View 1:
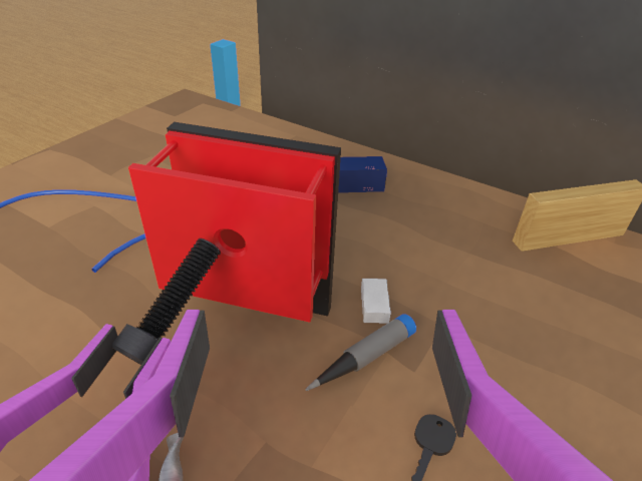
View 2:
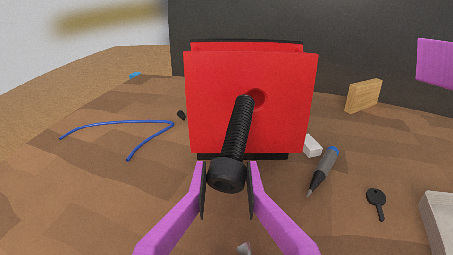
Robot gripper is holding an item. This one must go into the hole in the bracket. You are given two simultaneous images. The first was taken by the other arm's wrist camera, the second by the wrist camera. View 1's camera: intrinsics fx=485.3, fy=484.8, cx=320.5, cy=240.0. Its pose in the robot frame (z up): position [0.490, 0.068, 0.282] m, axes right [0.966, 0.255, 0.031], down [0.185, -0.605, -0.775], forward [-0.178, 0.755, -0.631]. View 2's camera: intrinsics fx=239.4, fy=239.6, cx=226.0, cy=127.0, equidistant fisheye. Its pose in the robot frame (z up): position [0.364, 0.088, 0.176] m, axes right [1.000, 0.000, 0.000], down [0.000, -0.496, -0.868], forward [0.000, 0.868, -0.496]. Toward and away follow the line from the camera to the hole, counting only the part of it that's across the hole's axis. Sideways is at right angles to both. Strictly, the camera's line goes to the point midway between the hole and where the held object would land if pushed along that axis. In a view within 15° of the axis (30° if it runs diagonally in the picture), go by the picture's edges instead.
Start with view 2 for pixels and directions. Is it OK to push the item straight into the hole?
No. Tilt the item's rear end 18 degrees right and 19 degrees toward the camera, pivoting on its leading end. Move the item 7.9 mm right and 4.8 mm away from the camera. Then slide it straight in.
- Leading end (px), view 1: (209, 245)
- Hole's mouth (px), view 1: (230, 243)
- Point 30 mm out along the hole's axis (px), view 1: (208, 276)
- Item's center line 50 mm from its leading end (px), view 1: (158, 320)
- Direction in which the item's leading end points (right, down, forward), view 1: [0.46, -0.79, 0.40]
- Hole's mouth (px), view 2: (255, 100)
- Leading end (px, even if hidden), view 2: (245, 101)
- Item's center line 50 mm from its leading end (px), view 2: (232, 154)
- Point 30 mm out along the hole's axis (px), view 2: (259, 116)
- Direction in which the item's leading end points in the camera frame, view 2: [0.22, -0.77, 0.59]
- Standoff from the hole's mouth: 8.5 mm
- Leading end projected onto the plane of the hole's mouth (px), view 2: (244, 97)
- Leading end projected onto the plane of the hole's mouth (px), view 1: (215, 236)
